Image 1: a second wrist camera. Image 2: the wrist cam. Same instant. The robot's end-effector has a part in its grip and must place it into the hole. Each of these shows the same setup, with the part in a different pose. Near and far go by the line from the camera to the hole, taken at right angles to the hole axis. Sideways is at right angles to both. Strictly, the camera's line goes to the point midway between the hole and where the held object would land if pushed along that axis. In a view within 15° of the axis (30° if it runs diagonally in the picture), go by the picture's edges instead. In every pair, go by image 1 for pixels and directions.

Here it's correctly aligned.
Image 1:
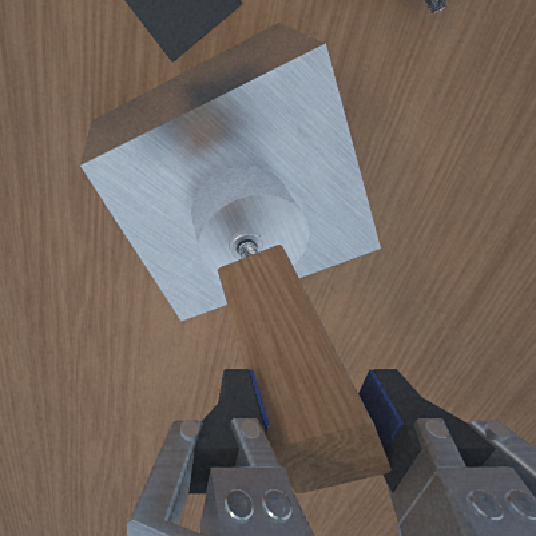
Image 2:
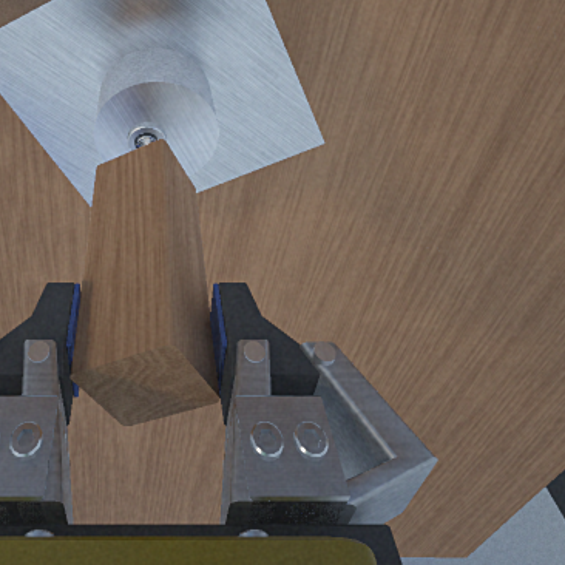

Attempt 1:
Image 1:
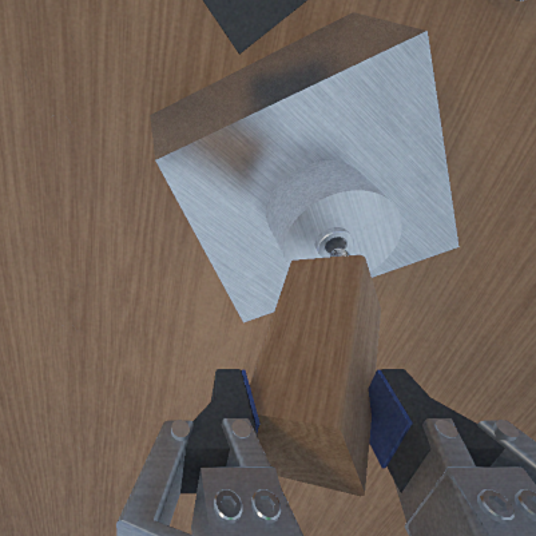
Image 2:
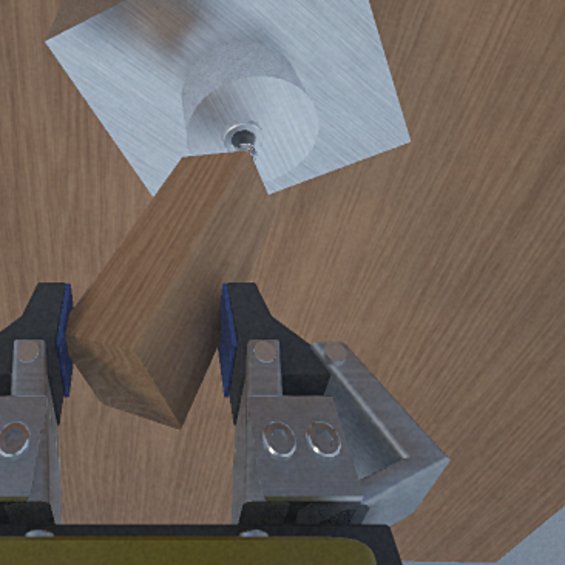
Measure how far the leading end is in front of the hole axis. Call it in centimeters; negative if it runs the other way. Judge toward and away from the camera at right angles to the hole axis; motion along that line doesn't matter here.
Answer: -0.3
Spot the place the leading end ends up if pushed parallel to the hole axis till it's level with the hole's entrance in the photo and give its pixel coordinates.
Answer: (337, 250)
